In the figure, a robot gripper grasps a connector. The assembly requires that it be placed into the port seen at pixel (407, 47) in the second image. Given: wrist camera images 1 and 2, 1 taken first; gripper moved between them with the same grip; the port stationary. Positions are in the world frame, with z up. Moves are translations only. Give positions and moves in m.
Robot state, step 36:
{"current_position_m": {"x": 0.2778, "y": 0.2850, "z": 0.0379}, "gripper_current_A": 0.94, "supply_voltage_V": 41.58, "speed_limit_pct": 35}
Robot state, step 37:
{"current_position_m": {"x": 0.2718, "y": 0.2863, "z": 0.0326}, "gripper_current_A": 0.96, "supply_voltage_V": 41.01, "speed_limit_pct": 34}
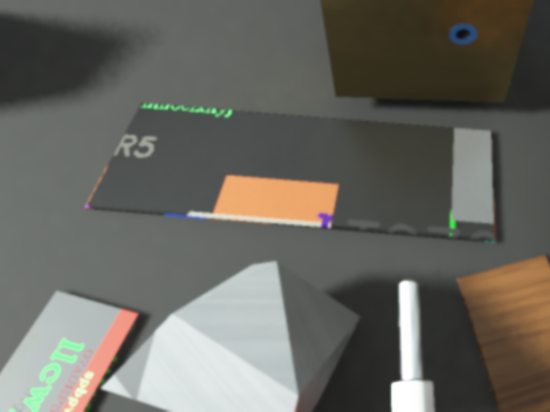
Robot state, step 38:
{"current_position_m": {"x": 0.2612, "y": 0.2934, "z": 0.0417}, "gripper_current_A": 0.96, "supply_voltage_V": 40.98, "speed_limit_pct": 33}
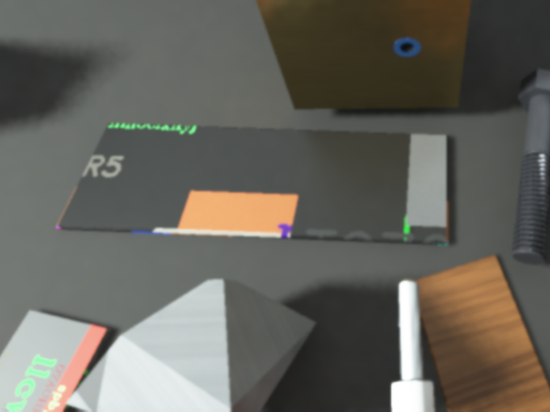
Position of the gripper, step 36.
{"x": 0.2778, "y": 0.2850, "z": 0.0379}
